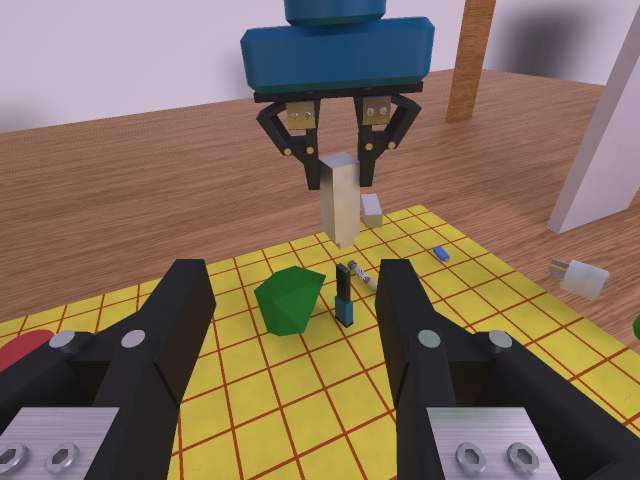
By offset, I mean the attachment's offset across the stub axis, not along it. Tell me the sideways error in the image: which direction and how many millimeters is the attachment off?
Left, 1.4 mm

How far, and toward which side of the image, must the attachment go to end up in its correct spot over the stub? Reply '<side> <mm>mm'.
right 1.4mm

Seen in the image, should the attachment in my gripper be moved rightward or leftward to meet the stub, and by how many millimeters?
Rightward, 1.4 mm

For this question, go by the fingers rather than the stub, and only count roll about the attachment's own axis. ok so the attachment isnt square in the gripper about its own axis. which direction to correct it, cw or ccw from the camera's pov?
cw

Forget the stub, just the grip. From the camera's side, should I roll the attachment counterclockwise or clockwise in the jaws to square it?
clockwise

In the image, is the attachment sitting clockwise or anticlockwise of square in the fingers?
anticlockwise

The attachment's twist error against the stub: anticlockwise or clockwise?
The twist error is clockwise.
